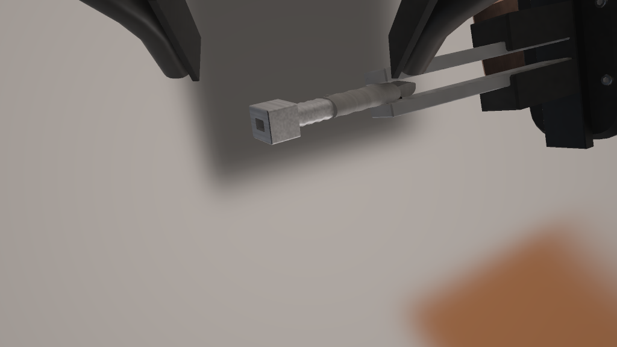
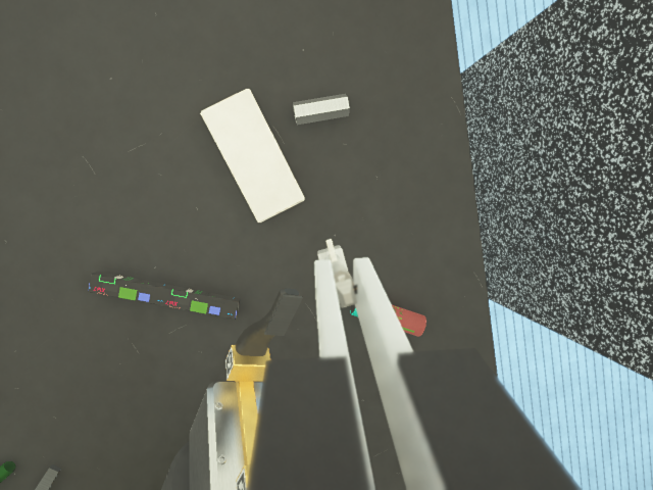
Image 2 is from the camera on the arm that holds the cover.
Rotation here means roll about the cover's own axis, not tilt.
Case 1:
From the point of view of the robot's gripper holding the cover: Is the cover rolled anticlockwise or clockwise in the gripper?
Anticlockwise
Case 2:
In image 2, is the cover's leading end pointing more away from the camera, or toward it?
Away
